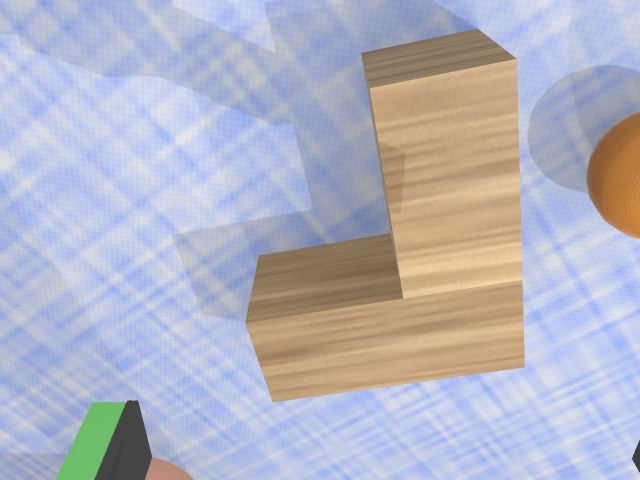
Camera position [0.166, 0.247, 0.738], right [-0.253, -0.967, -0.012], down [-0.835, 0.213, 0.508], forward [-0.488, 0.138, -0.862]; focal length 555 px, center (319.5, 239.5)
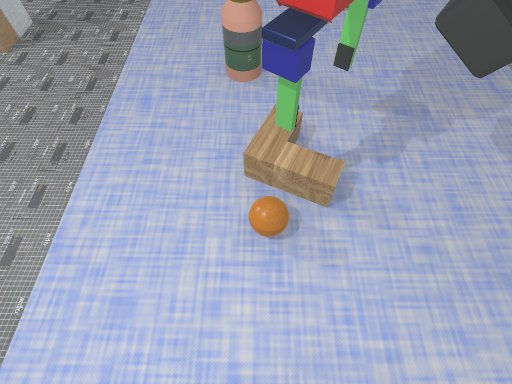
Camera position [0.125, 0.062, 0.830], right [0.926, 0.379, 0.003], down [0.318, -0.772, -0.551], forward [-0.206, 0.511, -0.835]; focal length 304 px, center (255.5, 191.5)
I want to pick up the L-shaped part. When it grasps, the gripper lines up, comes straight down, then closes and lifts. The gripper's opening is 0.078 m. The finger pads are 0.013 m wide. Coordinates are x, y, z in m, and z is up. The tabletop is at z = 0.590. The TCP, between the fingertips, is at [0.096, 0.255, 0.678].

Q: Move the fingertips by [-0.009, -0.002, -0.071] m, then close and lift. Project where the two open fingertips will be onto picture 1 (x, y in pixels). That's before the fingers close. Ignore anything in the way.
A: [239, 241] and [522, 240]

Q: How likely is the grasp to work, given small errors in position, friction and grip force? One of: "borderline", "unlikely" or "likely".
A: likely

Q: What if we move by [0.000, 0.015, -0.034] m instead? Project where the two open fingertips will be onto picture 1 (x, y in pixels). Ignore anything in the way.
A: [128, 311] and [491, 311]

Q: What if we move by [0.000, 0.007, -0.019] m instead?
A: [138, 356] and [552, 356]
